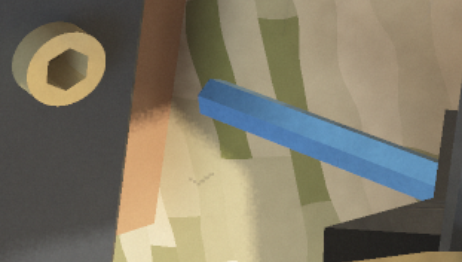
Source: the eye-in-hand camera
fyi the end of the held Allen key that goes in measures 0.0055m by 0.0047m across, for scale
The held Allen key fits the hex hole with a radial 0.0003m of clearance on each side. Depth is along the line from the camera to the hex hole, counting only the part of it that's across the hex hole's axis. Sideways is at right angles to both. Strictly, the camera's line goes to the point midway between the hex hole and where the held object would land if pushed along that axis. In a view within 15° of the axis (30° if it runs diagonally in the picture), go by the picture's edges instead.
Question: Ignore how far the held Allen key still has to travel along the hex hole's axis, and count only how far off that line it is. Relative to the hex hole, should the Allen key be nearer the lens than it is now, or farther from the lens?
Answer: Nearer
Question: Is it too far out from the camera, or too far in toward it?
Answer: Too far out from the camera, 8.5 mm.
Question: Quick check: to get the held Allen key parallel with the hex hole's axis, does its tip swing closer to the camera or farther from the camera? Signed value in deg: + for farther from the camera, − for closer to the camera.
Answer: 3.5
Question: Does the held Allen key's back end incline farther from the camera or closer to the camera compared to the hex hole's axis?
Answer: farther
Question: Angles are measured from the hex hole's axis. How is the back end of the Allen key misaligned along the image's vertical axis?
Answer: Tilted up
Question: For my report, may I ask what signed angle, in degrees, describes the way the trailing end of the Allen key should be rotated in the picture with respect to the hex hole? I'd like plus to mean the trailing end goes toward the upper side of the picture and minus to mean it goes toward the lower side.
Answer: -10.3°
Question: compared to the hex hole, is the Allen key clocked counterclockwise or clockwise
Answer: counterclockwise
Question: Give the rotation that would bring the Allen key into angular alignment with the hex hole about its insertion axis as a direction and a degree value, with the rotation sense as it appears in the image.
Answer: clockwise 13.3 deg
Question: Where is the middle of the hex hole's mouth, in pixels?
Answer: (67, 69)
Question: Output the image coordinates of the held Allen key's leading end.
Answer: (210, 95)
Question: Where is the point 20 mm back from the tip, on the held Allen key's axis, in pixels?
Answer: (334, 143)
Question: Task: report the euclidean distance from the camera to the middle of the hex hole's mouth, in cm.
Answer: 11.9 cm
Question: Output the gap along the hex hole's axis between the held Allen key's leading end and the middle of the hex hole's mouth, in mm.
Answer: 13.9
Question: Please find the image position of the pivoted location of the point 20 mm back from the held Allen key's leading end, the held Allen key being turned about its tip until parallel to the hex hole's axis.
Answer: (314, 164)
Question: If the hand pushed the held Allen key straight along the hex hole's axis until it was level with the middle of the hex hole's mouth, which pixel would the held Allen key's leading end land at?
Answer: (147, 54)
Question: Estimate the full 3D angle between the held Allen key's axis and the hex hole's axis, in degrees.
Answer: 10.8
